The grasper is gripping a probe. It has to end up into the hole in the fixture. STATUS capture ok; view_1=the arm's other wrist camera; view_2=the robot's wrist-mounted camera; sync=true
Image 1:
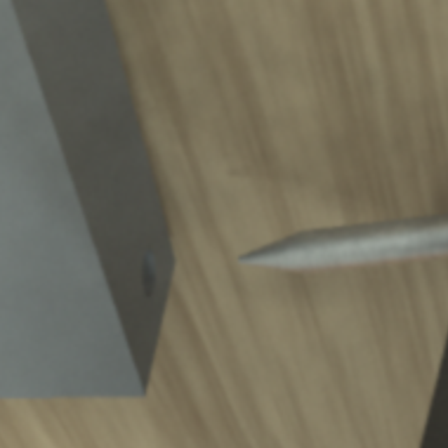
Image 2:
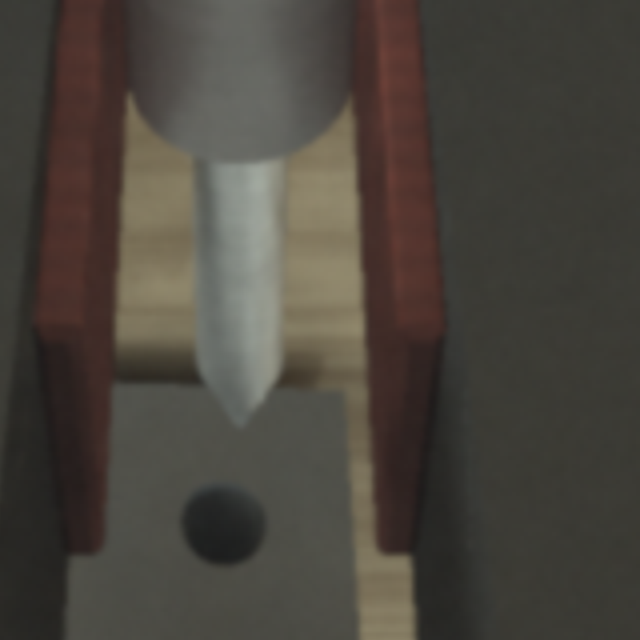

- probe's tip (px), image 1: (238, 259)
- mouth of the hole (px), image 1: (149, 273)
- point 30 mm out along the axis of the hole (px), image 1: (427, 268)
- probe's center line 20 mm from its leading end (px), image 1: (420, 238)
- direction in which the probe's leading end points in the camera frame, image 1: [-0.99, 0.12, 0.10]
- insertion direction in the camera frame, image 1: [-1.00, 0.02, 0.05]
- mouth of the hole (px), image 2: (223, 523)
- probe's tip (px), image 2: (239, 421)
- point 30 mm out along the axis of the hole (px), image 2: (286, 256)
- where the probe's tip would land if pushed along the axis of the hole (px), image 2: (222, 495)
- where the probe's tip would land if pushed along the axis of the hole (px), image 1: (151, 261)

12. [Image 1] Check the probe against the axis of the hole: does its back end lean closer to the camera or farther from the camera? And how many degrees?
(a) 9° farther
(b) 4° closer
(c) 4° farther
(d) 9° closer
b

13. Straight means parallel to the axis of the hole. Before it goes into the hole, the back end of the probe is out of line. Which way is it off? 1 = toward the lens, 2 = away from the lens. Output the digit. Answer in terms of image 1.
1

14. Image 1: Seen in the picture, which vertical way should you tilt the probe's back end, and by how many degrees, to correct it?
Down, 5°

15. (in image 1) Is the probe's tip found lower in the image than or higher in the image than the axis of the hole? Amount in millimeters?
higher, 1 mm

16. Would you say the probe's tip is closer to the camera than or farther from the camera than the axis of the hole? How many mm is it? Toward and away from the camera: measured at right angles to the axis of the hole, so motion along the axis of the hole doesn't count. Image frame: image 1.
farther, 1 mm

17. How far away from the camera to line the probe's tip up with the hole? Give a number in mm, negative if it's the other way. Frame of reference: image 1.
-1
